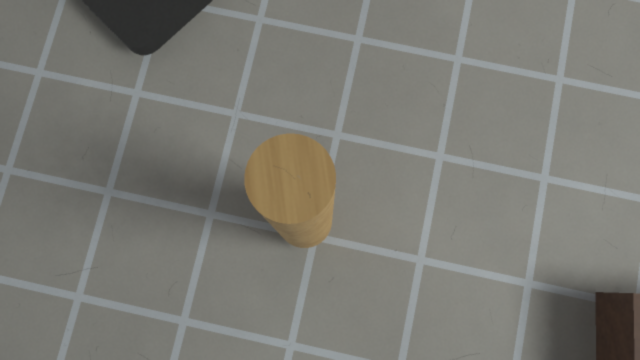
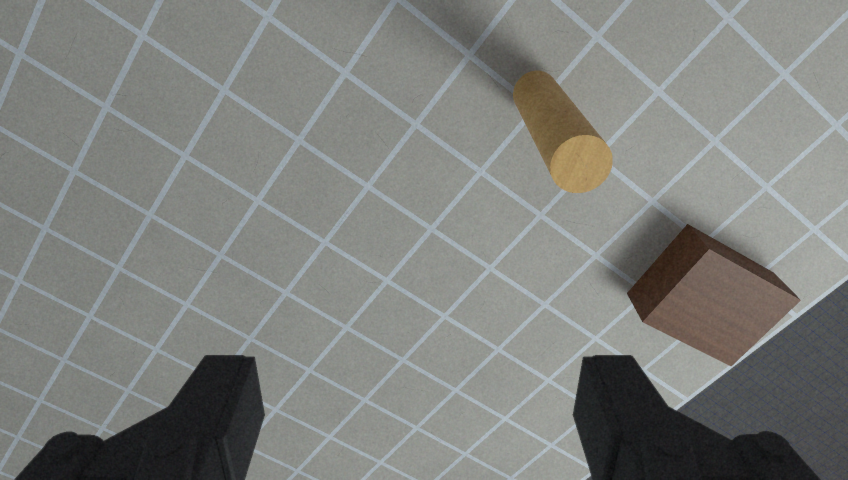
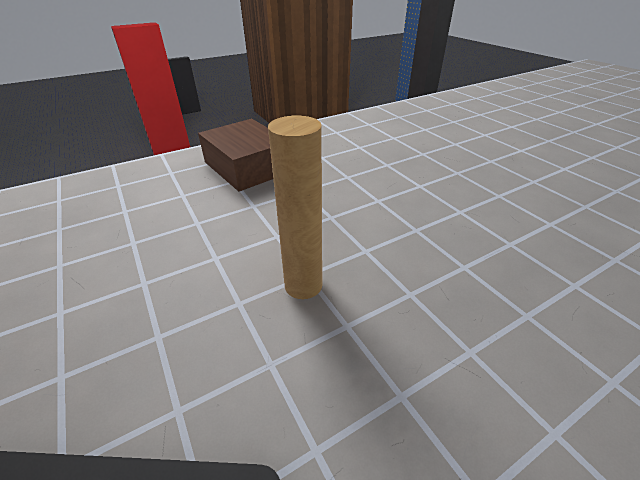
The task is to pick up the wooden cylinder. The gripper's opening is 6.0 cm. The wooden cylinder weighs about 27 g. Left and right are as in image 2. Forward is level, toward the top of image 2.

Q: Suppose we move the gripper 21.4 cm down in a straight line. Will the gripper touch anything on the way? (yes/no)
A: yes
